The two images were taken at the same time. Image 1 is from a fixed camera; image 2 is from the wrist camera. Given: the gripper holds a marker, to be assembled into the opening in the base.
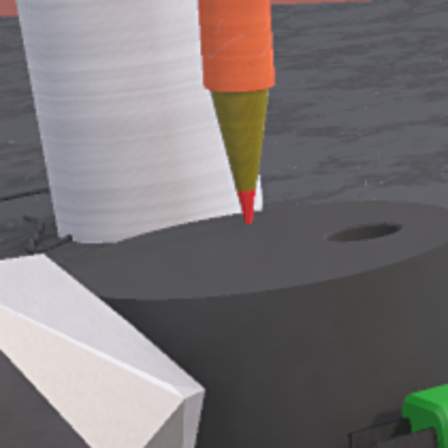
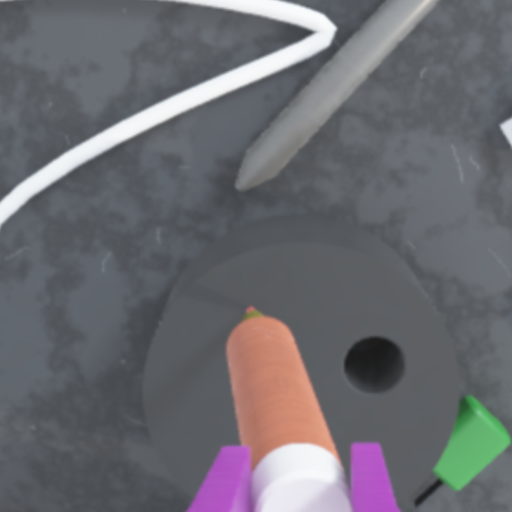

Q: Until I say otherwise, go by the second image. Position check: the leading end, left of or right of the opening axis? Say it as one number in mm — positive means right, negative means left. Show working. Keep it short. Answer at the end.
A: Leading end at (250, 310), opening at (374, 365)
Gap along the axis ≈ 0.2 mm
Pushed straight in, it lands at (250, 309)
Its miss has a component of 115.1 px left
Scale that way ≈ 3.27 px/mm
Offset = 115.1 / 3.27 = 35.2 mm
Final answer: -35.2
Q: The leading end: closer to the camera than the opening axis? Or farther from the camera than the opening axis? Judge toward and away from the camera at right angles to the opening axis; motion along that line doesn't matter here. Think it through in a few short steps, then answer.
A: The second image: leading end at (250, 310), opening at (374, 365)
The first image: leading end at (248, 222), opening at (363, 231)
Let g be the gap along the axis, d the offset away from the second image's camera, and s the offset to the right in the second image
s ≈ -35.2 mm
In the second image it looks -26.9 mm out along the axis: 0.36 g + 0.92 d + 0.16 s = -26.9
In the first image it looks 6.3 mm out along the axis: 0.98 g - 0.19 d - 0.04 s = 6.3
Solving: g = 0.5 mm, d = -23.3 mm
Final answer: Closer
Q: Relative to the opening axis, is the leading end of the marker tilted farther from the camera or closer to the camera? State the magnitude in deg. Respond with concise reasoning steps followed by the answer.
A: If it were straight, the marker would be seen about 17° from end-on
It's seen about 17° from end-on
Its tail end leans 17 - 17 = 0°
Final answer: 0 degrees
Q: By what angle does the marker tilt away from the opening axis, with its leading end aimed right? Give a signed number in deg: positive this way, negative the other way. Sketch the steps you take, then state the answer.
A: Leading end at (250, 310)
50 mm back along its center line: (265, 367)
If it were straight, that would be at (246, 367)
The difference has a component of 19.1 px right
At about 3.98 px/mm, that's 19.1 / 3.98 = 4.8 mm
Its tail end leans asin(4.8 / 50) = 6° that way, so its leading end points left
Final answer: -6
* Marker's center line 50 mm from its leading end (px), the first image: (235, 30)
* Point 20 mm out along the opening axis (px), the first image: (351, 153)
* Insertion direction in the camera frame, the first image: [0.11, 0.95, 0.31]
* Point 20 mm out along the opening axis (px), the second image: (381, 389)
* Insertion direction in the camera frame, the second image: [-0.08, -0.30, 0.95]
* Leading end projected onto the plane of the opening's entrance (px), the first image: (248, 223)
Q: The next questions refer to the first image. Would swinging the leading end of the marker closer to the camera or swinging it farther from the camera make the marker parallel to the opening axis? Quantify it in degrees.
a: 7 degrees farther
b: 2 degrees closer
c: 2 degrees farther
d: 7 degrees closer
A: b
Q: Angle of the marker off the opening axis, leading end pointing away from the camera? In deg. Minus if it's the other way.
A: 2
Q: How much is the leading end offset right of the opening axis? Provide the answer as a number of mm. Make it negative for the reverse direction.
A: -28.4
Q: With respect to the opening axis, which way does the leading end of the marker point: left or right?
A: Left
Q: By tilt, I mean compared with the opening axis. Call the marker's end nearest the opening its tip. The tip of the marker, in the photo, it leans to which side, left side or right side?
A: left
